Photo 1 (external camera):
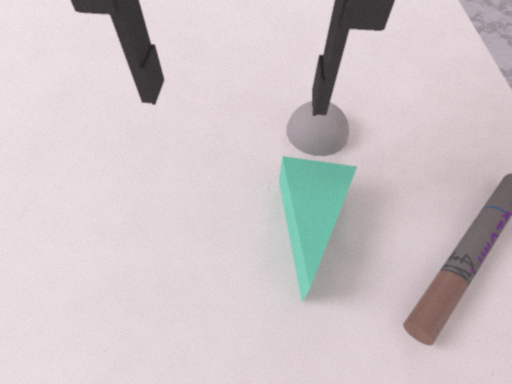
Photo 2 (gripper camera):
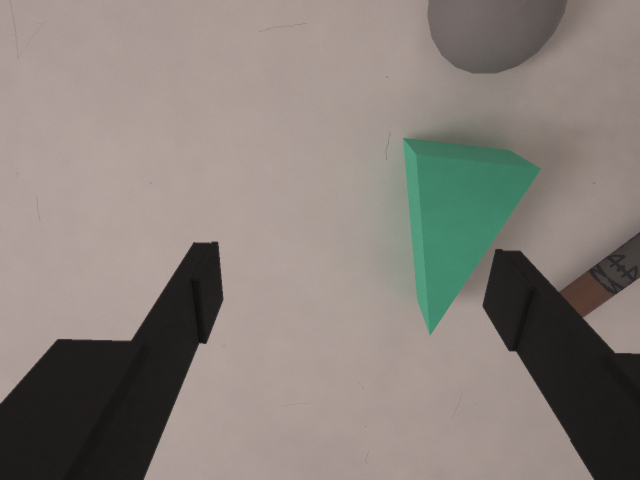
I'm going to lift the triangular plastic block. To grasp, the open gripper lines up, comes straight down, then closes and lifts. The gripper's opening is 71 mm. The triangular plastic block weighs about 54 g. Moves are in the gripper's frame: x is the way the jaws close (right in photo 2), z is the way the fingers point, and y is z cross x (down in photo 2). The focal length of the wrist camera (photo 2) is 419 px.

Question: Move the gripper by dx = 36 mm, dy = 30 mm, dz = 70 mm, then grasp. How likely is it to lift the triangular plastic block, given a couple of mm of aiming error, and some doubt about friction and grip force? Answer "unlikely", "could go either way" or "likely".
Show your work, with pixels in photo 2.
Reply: Open fingertips: (340, 252) and (498, 256)
Their height above the table: 20 mm
Way in: clear.
The fingers overlap it by 10 mm from their tips.
Width at the pads: 25 mm
Once gripped, the pads press on it about 15° from head-on.
Weight: about 54 g
Center of mass: (450, 214), 18 mm horizontally from the middle of where it's gripped
The pads can hold that.
Answer: likely
